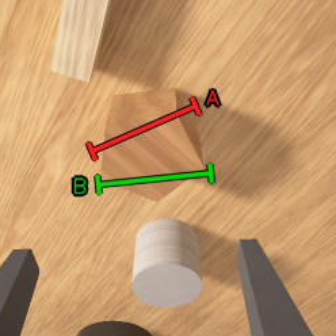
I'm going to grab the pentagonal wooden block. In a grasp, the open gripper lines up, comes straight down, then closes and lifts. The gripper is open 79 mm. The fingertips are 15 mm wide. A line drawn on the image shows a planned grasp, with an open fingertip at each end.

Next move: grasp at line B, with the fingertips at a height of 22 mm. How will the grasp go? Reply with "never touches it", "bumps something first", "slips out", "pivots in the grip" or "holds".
slips out
